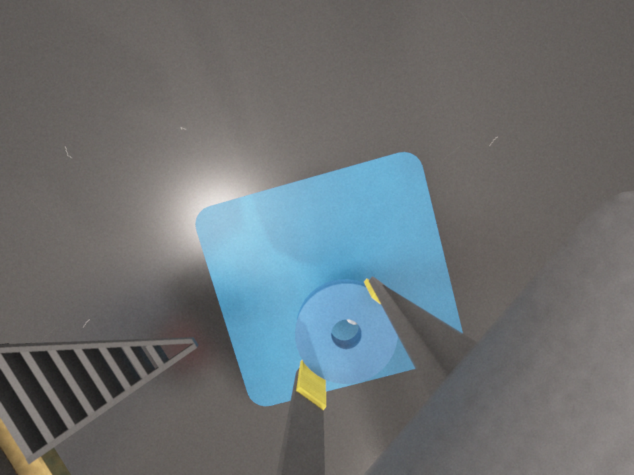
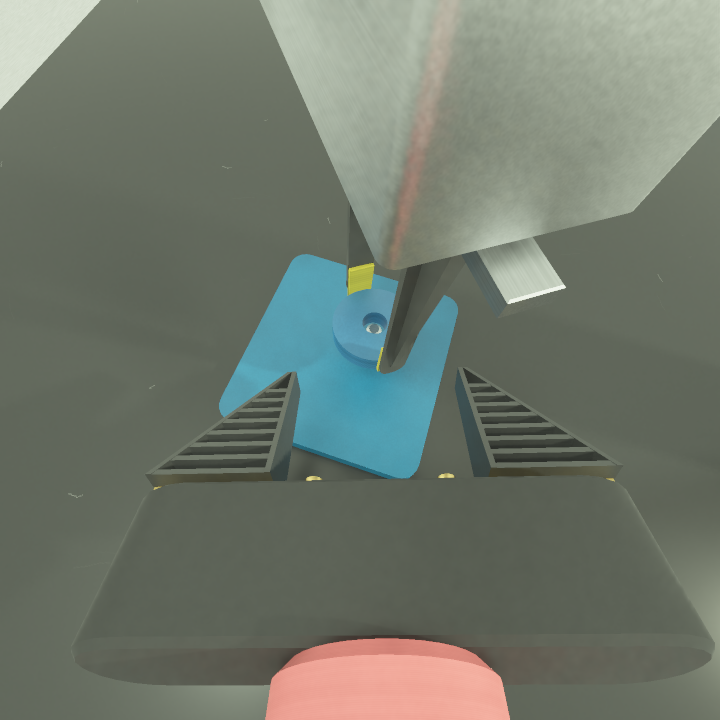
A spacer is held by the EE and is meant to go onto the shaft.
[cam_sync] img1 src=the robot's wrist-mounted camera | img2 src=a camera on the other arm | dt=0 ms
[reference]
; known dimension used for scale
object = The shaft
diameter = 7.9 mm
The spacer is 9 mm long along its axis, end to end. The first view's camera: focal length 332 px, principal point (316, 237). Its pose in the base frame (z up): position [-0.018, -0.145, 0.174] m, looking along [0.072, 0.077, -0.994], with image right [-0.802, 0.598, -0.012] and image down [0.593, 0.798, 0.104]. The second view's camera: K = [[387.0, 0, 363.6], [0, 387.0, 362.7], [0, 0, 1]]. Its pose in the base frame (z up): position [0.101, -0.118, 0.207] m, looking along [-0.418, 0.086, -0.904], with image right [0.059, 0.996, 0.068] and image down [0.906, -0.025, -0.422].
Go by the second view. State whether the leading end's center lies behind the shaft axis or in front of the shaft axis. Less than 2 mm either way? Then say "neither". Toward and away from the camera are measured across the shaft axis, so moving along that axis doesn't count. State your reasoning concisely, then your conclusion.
The second view: leading end at (373, 332), shaft at (374, 328)
The first view: leading end at (344, 326), shaft at (355, 317)
Let g be the gap along the axis, d the offset away from the second view's camera, and s the offset to the right in the second view
s ≈ 0.0 mm
In the second view it looks -2.1 mm out along the axis: 0.51 g + 0.86 d = -2.1
In the first view it looks -5.5 mm across the axis (right is positive): 0.99 d + 0.12 s = -5.5
Solving: g = 5.3 mm, d = -5.6 mm
So: In front
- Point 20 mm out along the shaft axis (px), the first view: (360, 335)
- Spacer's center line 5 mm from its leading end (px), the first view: (345, 330)
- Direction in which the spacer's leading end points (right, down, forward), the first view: [-0.01, -0.08, 1.00]
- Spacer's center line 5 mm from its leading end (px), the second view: (374, 327)
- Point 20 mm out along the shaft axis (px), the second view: (378, 307)
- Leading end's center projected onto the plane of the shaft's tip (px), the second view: (372, 337)
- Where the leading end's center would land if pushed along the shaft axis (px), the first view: (343, 321)

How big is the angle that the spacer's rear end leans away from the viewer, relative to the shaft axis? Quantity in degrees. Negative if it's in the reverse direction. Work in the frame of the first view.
-1

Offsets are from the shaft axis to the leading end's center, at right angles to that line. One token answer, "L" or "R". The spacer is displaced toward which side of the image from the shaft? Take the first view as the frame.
L
